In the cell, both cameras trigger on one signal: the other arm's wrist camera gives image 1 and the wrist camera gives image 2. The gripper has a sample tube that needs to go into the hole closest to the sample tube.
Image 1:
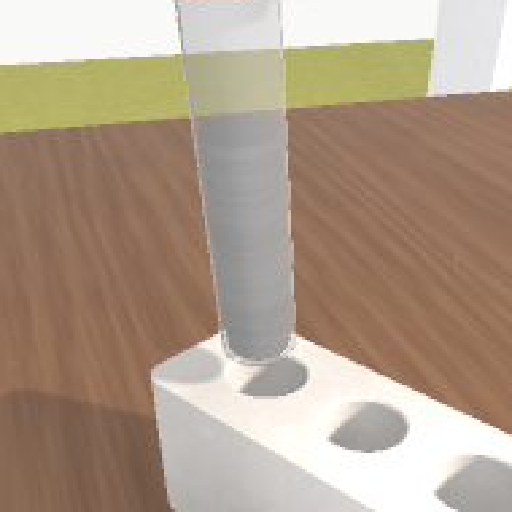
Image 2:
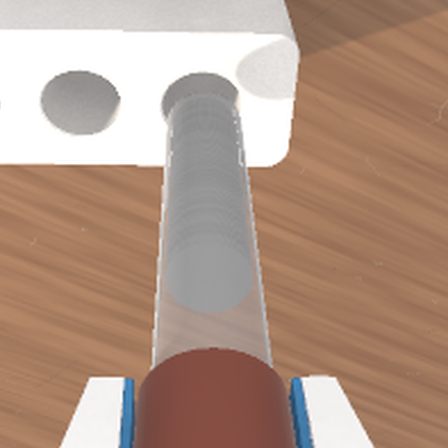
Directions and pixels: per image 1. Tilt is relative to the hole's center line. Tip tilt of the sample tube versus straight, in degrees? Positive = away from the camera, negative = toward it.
+5.7°

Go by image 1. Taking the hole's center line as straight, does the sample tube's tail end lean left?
Yes

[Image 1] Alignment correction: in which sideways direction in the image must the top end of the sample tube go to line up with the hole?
Right
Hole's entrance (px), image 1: (266, 373)
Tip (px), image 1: (259, 346)
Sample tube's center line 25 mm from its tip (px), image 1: (249, 235)
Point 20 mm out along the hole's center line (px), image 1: (265, 289)
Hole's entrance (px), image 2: (202, 106)
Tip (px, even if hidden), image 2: (204, 121)
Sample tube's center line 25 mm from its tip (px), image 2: (206, 198)
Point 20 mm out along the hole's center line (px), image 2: (206, 169)
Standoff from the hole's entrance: 7.8 mm
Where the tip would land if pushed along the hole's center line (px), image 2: (202, 99)
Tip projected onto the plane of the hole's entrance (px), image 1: (260, 377)
